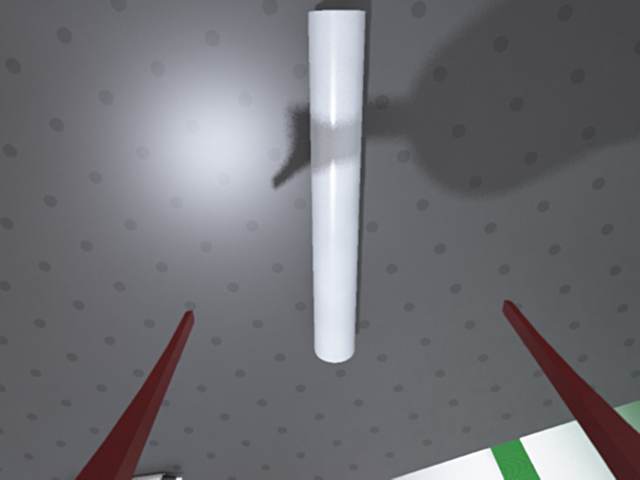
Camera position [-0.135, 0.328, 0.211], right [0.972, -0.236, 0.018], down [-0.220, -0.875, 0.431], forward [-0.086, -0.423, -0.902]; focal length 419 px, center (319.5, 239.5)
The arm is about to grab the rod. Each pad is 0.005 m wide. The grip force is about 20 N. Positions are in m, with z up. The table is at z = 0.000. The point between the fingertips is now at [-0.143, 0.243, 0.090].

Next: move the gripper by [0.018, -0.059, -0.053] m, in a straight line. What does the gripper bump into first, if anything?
Nothing
